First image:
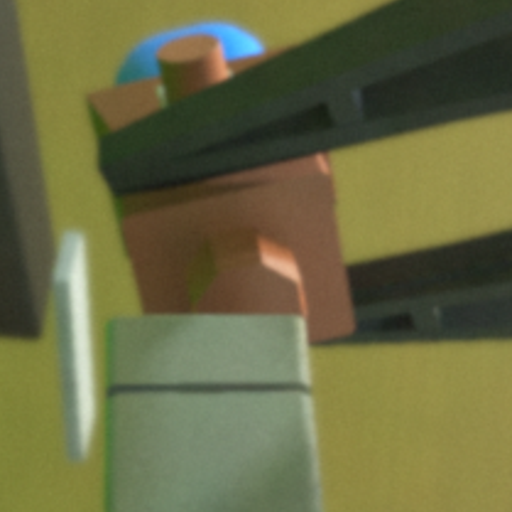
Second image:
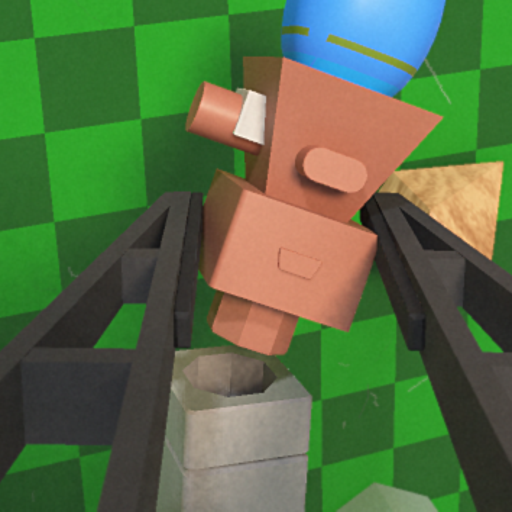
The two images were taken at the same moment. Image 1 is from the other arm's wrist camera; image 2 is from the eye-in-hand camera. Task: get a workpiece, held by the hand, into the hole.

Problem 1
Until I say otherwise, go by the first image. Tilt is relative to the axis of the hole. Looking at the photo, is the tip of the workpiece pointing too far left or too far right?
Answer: It's pointing too far right.
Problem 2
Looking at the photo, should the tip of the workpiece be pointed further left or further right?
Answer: It should be pointed further left.
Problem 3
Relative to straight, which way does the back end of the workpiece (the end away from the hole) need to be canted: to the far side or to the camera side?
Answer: Camera side
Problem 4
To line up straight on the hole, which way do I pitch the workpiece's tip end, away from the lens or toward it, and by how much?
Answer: Away from the lens, 19°
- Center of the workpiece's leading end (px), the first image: (249, 312)
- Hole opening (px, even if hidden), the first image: (202, 374)
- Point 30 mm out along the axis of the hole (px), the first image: (193, 159)
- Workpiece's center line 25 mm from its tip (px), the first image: (221, 202)
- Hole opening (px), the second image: (229, 373)
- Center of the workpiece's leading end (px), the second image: (245, 338)
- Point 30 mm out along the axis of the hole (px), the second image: (240, 176)
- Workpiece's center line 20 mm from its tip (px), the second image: (292, 204)
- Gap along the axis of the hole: 7.9 mm
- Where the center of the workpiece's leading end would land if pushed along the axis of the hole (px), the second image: (242, 390)
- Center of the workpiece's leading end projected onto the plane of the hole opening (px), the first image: (253, 373)
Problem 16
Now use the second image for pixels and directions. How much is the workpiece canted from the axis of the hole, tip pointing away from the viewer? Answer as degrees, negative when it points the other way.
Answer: -11
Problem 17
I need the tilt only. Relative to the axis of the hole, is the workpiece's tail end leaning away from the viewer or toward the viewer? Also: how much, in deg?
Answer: Away, 11°
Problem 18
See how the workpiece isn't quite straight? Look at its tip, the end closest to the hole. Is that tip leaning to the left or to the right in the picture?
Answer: Left
